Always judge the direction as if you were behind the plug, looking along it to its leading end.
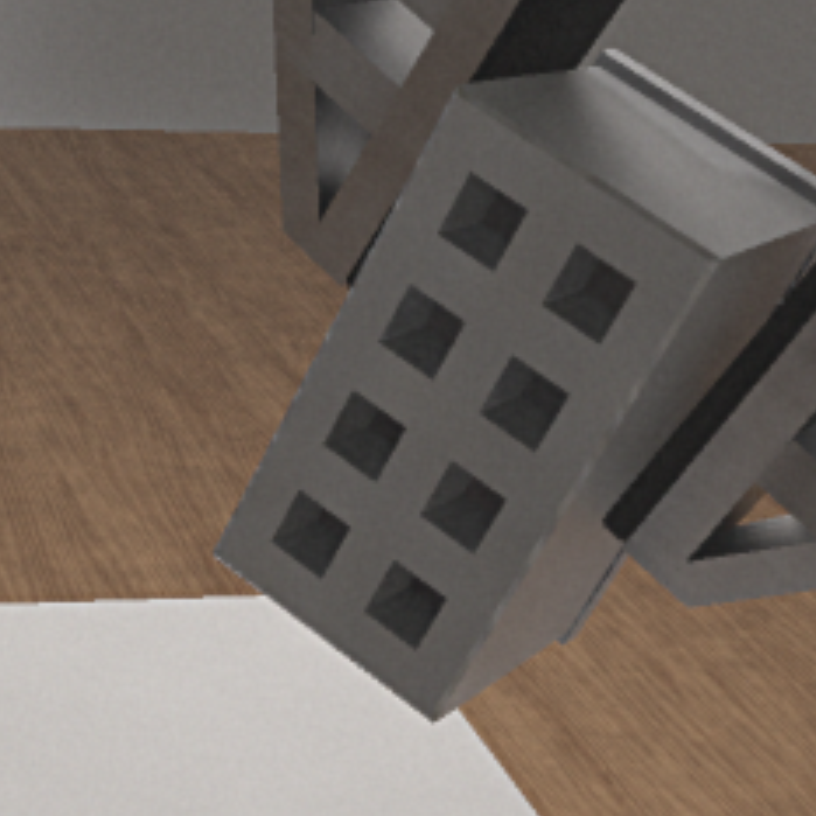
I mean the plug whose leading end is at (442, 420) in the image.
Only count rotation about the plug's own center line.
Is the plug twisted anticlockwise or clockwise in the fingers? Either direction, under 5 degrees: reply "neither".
clockwise
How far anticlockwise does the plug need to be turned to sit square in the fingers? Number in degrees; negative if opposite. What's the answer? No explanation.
8
